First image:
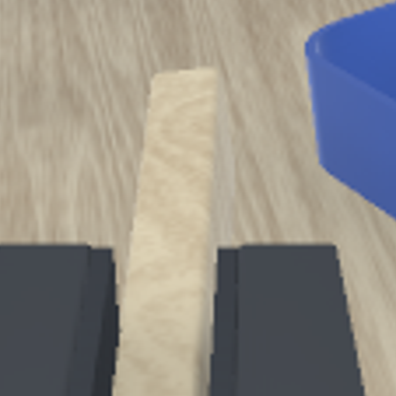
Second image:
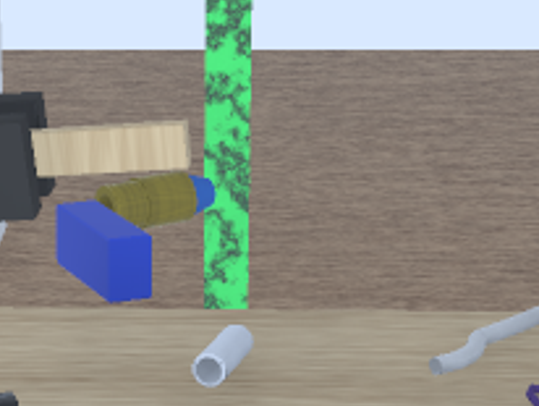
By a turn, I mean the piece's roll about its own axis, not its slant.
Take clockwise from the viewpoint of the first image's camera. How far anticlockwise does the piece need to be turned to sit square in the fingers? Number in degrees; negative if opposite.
-7
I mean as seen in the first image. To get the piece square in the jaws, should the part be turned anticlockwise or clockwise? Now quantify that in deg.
clockwise, 7°
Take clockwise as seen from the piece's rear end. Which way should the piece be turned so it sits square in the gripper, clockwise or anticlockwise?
clockwise
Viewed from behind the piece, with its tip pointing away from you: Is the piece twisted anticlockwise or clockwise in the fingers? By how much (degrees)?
anticlockwise, 7°
